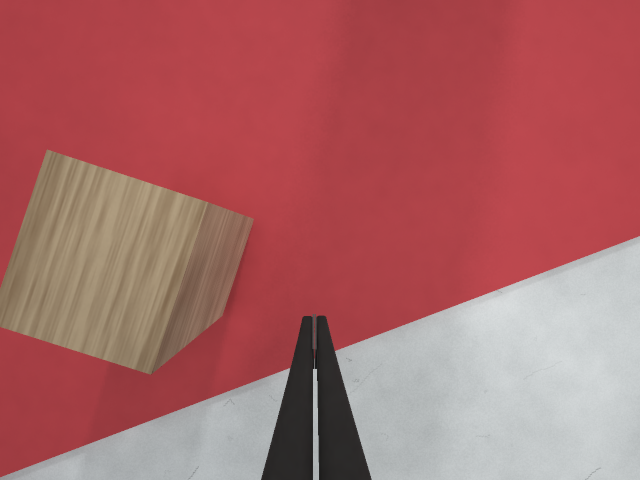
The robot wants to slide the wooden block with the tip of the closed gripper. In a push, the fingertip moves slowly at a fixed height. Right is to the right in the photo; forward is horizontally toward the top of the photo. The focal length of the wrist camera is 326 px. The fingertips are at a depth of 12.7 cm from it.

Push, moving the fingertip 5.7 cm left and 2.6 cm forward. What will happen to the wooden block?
It slides along with almost no turn.

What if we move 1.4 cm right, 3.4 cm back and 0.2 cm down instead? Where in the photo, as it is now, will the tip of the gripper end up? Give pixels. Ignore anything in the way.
[348, 408]
